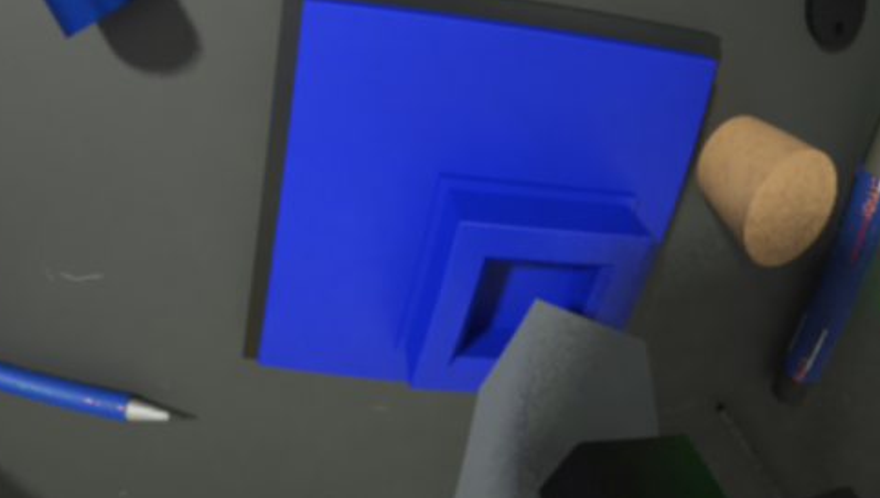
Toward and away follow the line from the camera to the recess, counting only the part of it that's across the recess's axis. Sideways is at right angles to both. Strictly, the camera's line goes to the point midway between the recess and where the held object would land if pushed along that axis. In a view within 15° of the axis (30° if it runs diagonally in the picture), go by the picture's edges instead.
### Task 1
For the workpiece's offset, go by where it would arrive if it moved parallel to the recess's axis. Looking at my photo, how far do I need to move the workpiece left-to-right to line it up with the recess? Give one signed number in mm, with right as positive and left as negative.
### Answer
-2.1 mm
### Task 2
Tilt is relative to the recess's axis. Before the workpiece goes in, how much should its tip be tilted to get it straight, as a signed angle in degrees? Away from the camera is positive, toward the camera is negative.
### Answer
-10°
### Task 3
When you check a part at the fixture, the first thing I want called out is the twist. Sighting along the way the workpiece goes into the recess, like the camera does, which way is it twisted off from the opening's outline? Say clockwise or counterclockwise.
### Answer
clockwise
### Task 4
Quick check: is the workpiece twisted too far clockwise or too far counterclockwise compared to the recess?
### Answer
clockwise
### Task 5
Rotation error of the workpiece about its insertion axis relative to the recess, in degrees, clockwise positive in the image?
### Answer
+9
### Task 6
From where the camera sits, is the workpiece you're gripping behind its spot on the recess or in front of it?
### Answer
Behind
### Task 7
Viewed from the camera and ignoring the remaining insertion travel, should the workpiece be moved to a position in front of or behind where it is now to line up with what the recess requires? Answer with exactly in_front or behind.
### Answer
in_front
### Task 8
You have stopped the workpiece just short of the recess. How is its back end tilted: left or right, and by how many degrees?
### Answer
Left, 14°
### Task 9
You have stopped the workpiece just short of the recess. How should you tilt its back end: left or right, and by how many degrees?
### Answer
Right, 14°
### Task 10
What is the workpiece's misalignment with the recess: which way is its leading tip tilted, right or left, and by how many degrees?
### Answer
Right, 14 degrees
